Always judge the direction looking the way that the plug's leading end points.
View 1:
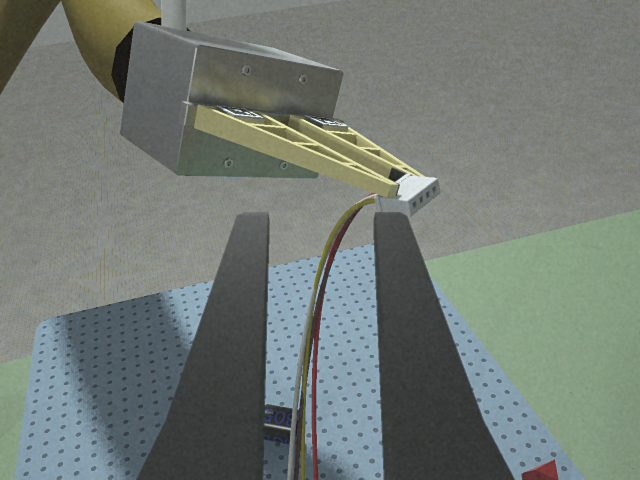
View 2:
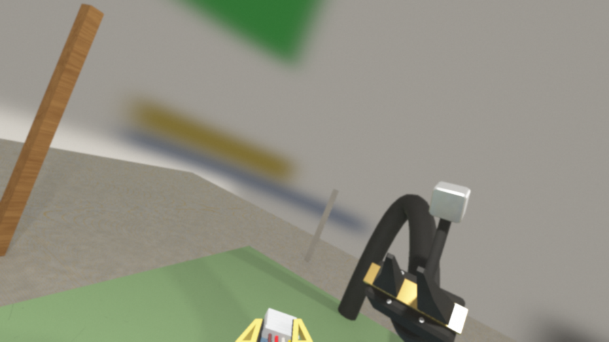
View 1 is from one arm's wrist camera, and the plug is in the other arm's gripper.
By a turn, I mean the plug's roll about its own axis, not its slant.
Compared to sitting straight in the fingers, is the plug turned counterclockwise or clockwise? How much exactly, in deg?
26 degrees clockwise

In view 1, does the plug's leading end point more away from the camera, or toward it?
toward

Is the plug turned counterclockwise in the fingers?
no
